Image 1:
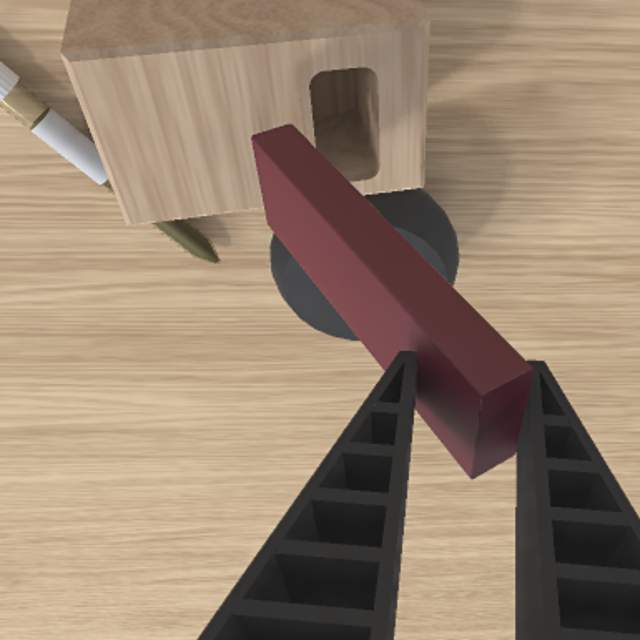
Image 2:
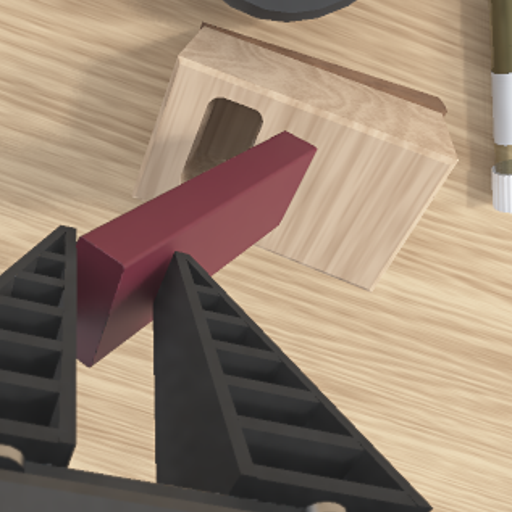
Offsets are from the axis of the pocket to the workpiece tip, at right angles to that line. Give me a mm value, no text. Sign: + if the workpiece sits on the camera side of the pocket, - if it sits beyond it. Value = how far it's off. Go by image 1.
-1.7
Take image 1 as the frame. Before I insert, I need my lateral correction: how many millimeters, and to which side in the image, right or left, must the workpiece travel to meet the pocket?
18.3 mm, right
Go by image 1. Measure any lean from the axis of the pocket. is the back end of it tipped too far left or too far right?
right
